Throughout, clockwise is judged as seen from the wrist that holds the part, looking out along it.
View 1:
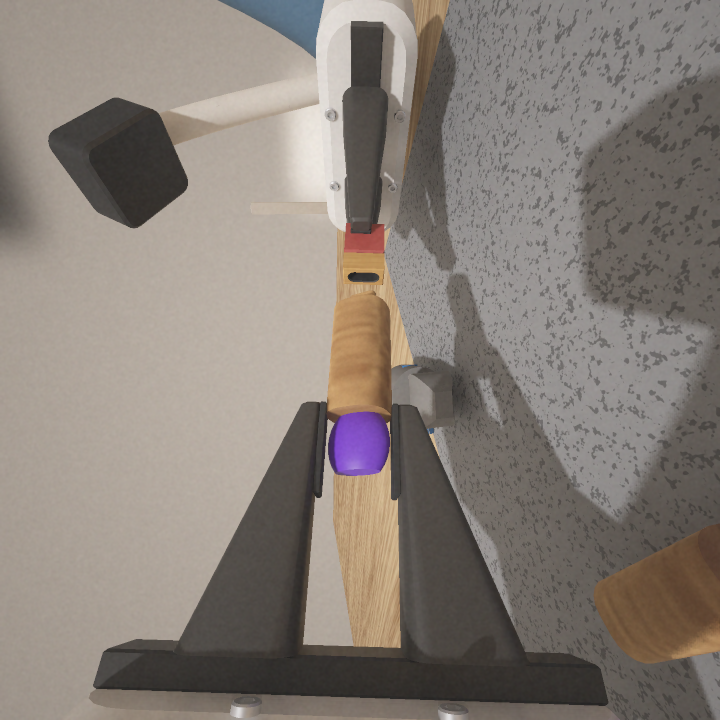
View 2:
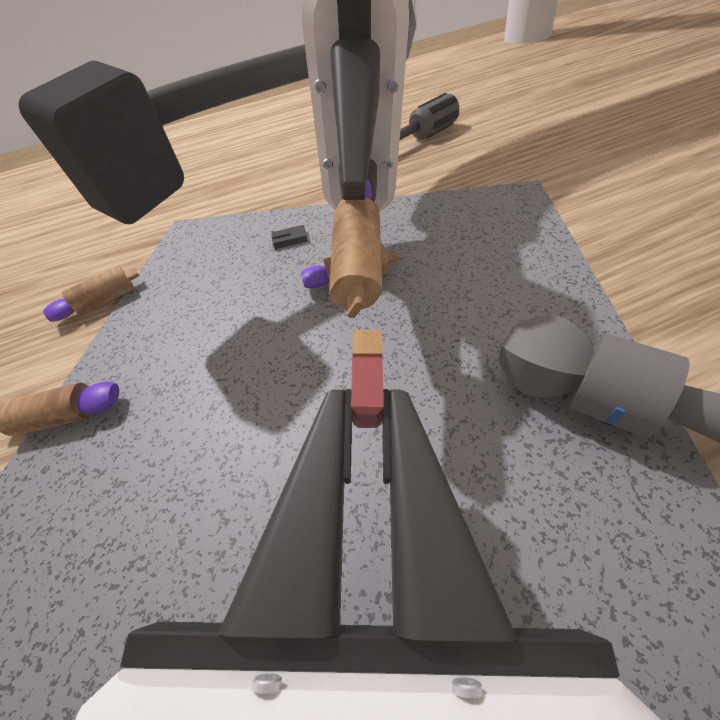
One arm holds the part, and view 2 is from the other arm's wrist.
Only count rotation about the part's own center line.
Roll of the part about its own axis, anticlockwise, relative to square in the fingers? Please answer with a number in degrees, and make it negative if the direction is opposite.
25

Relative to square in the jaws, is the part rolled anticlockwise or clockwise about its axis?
Anticlockwise
